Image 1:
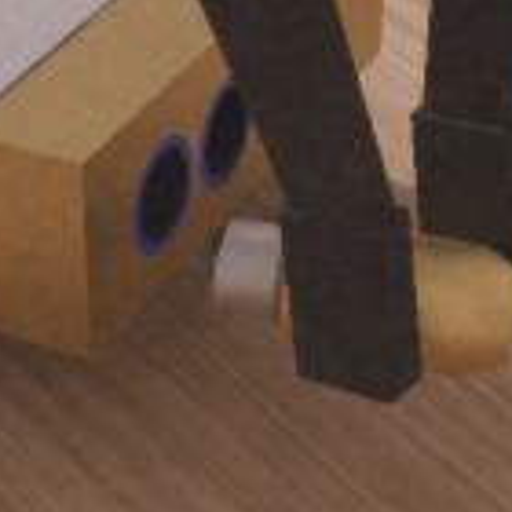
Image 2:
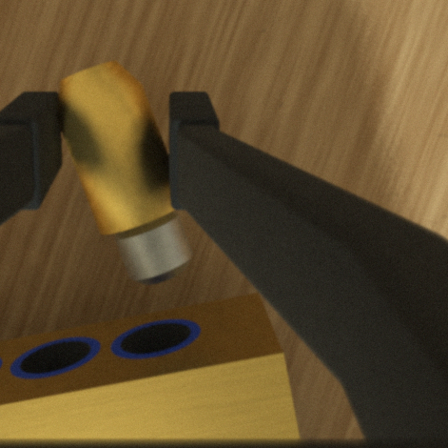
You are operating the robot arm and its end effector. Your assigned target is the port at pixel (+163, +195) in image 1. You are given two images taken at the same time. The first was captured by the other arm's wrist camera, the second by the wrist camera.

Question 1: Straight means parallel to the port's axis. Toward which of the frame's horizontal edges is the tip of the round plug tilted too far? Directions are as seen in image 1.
Toward the bottom edge
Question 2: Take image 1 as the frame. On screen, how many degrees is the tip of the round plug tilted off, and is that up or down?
4°, down
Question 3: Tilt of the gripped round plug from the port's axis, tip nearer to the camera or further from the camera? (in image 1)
nearer
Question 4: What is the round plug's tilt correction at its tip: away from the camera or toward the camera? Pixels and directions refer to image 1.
The tip needs 8° away from the camera.
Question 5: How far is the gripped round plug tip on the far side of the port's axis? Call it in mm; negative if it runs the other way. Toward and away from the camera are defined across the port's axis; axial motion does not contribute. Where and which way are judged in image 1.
0.6
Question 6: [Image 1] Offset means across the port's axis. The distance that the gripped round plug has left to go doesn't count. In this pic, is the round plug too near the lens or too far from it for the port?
Too far
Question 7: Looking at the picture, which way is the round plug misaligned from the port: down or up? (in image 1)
Down
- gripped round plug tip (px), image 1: (214,262)
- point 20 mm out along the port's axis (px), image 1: (277,226)
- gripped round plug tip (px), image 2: (164,274)
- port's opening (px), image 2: (155,337)
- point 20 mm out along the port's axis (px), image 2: (137,247)
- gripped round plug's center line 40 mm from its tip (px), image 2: (102,107)
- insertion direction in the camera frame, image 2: [0.19, 0.98, 0.05]
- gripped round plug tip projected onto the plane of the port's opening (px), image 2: (174,322)
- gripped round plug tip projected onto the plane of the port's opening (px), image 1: (152,244)
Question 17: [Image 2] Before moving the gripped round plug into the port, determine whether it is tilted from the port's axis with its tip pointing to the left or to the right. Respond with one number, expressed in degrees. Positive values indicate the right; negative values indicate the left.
9
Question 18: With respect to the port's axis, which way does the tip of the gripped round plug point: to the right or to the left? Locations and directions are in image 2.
right
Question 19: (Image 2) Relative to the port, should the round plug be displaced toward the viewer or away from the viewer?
Toward the viewer
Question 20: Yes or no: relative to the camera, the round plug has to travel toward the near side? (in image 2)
Yes
